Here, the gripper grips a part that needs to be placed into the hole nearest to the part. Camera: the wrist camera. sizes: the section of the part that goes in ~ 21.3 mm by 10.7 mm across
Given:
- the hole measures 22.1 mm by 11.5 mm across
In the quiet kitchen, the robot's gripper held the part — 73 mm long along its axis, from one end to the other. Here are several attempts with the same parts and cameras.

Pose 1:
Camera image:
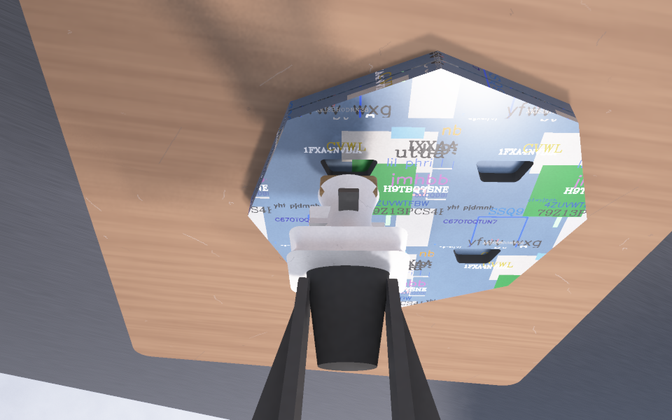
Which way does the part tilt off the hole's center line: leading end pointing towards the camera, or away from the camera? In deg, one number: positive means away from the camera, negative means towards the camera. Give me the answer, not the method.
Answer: 0
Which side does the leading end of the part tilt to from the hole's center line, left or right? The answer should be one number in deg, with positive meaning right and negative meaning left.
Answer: 0
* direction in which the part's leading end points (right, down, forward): [0.01, -0.74, 0.67]

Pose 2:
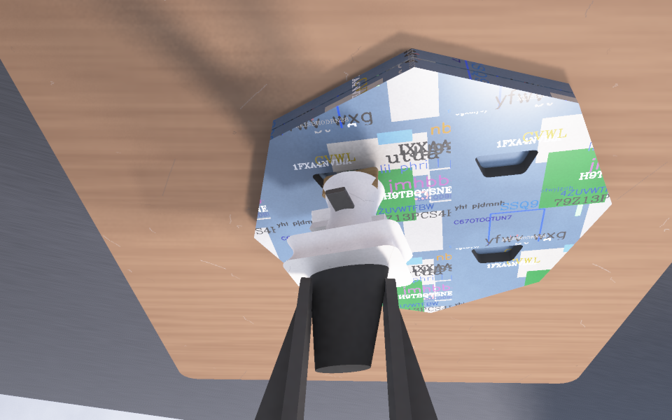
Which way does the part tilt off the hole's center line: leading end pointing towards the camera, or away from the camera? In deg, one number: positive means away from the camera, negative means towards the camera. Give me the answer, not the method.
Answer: -3
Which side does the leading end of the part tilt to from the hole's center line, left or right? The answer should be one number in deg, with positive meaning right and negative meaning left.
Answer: +3
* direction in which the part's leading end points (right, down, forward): [0.06, -0.78, 0.62]

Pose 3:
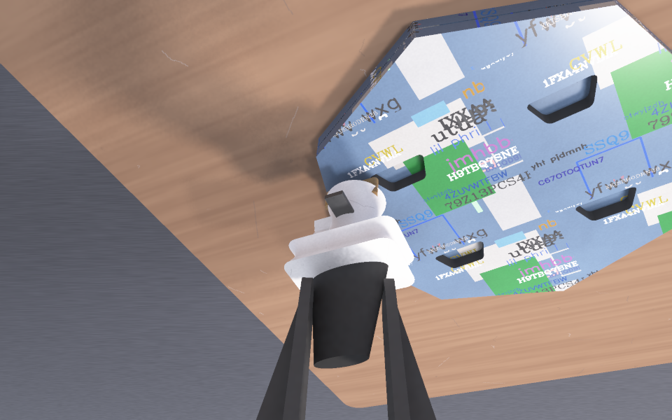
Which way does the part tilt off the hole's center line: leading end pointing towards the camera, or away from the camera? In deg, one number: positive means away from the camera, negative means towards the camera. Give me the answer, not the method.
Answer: +3
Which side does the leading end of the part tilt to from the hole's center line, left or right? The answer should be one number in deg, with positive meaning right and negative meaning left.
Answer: +2
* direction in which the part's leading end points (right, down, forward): [0.08, -0.68, 0.73]
